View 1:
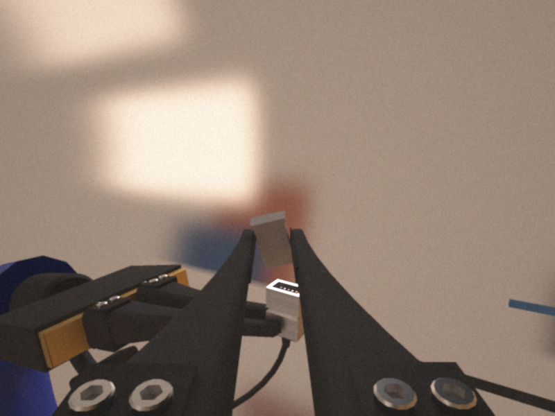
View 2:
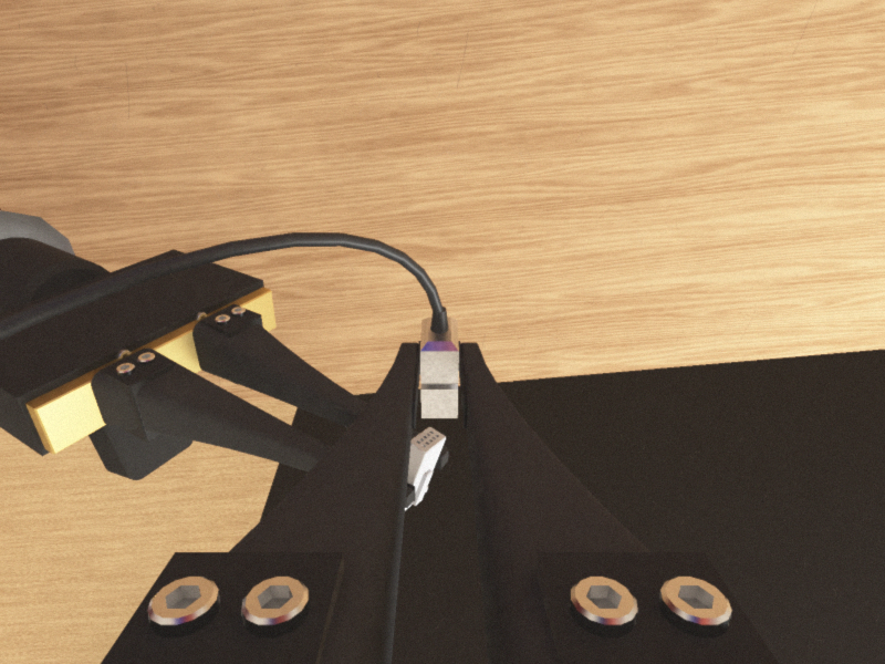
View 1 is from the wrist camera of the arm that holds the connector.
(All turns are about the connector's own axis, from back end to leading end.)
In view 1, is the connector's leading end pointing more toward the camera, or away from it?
Away
